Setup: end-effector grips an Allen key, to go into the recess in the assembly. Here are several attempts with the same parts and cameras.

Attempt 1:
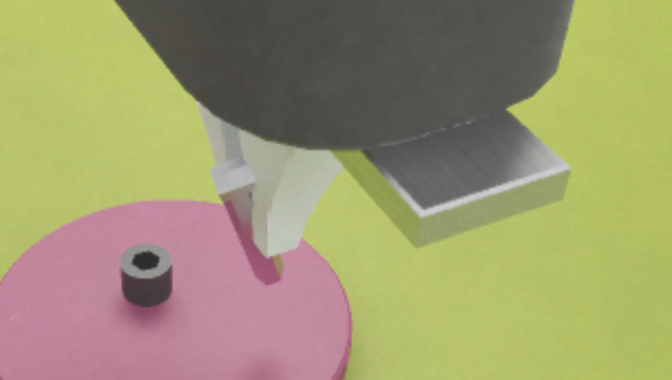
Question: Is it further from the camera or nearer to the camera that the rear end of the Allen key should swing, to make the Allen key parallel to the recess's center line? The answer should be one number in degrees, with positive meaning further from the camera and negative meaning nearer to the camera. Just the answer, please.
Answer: 26
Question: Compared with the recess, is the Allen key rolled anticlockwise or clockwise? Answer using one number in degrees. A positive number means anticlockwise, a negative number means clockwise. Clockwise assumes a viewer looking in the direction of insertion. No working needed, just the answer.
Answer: -4
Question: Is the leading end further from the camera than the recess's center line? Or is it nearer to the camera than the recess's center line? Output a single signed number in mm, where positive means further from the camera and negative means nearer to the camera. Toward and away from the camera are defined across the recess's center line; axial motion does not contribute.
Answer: -12.0
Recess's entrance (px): (145, 260)

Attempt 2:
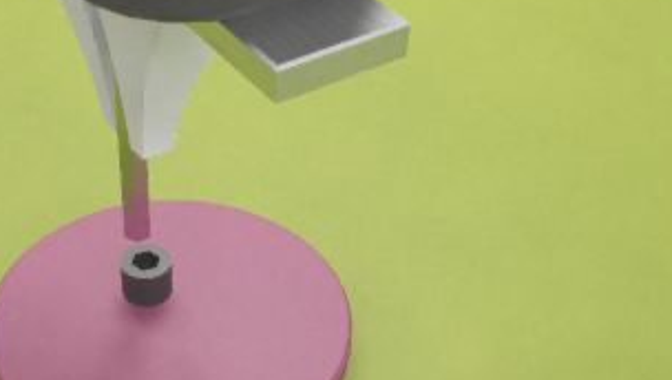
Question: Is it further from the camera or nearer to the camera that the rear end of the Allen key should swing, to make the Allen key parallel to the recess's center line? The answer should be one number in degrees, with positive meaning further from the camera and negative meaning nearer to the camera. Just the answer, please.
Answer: 2
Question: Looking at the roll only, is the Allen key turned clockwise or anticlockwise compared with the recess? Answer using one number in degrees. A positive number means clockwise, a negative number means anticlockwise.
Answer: -13
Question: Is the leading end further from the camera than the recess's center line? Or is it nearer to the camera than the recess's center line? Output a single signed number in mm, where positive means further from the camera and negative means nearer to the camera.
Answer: -2.0
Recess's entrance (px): (145, 260)

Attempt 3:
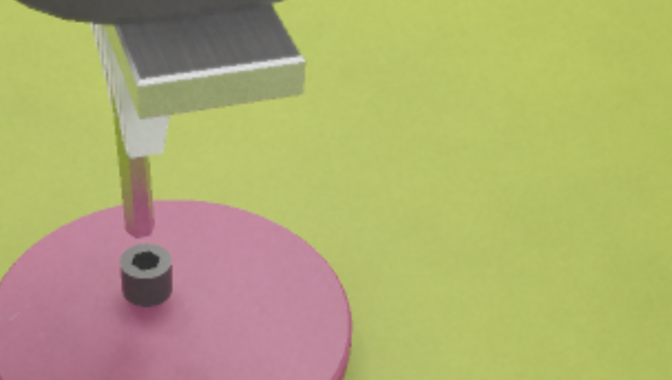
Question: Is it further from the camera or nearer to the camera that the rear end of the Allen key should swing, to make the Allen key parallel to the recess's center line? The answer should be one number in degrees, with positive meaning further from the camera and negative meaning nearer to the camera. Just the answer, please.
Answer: 3
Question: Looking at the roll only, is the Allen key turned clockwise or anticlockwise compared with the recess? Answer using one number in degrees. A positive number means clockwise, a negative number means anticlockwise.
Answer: 2
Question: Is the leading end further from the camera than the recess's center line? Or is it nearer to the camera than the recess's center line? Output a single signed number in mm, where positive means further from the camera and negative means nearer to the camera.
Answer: -2.6
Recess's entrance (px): (145, 260)

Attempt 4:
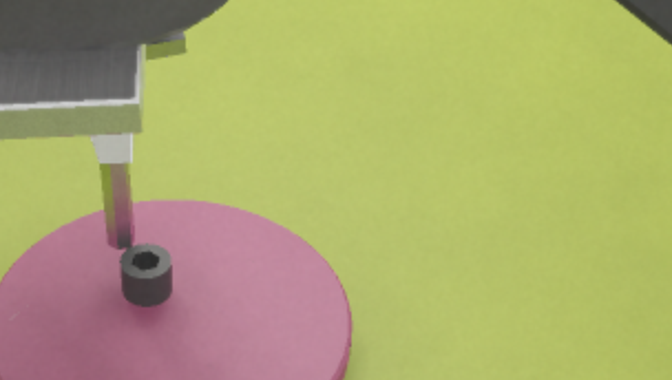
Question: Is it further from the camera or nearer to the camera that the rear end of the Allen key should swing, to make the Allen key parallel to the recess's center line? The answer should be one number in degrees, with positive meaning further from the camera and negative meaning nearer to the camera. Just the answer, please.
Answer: -5
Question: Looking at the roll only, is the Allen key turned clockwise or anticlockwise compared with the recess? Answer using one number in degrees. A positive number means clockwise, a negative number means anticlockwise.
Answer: 0
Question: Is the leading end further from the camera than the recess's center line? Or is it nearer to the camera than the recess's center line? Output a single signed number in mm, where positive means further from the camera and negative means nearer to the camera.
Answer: 5.8
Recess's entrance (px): (145, 260)

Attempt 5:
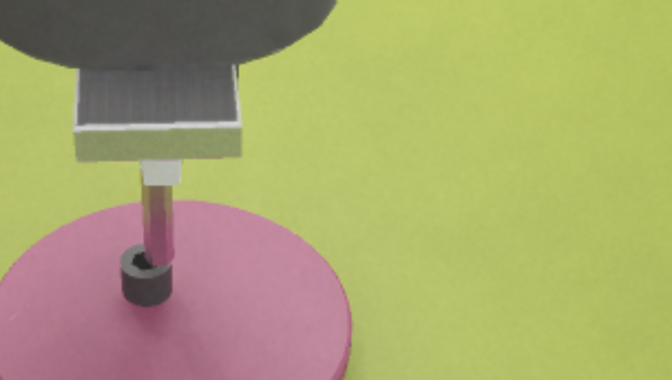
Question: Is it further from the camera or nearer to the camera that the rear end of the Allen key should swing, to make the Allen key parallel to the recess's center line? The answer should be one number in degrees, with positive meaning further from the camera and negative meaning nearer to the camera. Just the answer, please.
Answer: 0
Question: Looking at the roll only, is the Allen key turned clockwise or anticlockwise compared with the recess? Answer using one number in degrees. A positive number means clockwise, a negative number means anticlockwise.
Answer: 16
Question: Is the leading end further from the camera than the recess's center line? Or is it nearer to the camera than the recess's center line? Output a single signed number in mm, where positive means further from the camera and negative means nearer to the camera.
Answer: -3.0
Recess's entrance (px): (145, 260)

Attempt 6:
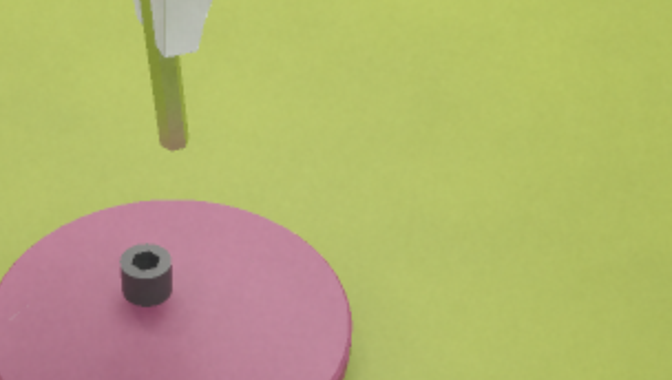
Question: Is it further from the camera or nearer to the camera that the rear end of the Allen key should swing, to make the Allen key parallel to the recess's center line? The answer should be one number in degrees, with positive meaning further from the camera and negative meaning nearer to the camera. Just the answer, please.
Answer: 2
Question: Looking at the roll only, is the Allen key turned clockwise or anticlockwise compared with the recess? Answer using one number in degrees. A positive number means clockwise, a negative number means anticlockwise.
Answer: 0
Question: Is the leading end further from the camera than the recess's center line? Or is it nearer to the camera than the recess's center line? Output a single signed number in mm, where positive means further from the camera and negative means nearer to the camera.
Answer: 7.2
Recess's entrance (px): (145, 260)

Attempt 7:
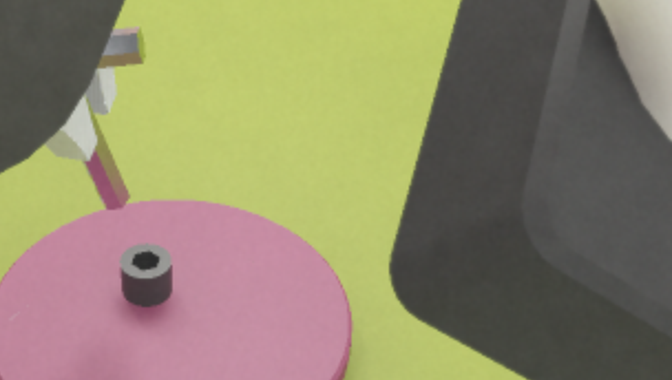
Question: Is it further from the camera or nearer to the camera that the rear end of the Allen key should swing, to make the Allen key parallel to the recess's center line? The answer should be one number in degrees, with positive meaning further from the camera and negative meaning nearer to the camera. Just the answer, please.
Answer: 17
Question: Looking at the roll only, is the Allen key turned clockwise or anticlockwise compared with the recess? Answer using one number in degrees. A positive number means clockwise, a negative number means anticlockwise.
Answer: 21
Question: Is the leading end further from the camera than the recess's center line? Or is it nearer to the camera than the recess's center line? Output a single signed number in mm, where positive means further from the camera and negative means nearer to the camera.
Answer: -1.2
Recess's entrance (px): (145, 260)

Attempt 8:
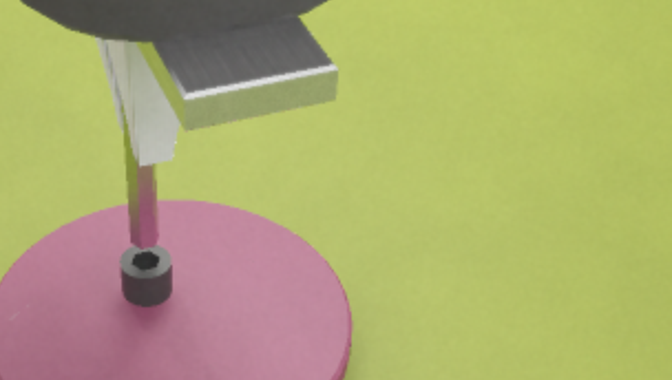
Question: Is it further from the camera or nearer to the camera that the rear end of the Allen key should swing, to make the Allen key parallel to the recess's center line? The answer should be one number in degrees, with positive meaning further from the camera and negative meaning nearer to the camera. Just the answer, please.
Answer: 0
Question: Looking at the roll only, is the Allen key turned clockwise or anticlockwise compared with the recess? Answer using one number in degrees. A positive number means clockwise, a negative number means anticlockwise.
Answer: 0
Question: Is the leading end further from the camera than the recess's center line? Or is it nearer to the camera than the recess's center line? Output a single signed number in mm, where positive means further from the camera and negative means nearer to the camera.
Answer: 0.0
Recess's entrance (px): (145, 260)
